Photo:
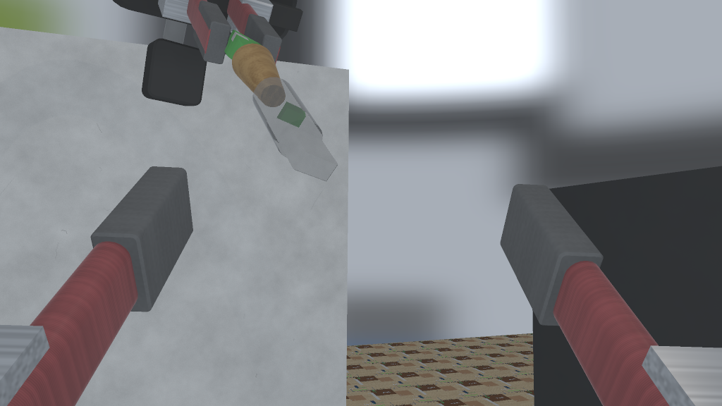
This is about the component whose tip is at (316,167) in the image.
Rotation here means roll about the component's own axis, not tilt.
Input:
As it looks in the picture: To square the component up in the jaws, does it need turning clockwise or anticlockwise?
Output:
Anticlockwise
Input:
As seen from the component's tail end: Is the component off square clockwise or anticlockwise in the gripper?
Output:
Anticlockwise
